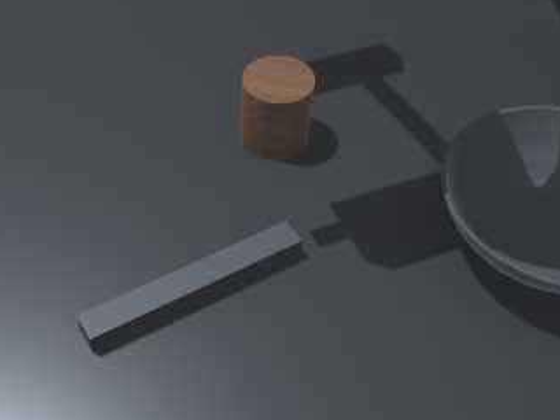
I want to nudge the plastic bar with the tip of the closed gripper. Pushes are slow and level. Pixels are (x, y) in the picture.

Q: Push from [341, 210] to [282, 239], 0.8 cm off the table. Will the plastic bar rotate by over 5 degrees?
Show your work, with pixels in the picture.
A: In the picture, it goes mostly left.
The center of mass is at [193, 284].
The push's line passes through the center of mass.
Pushing left, through the center of mass, slides it with almost no turn.
Answer: No.
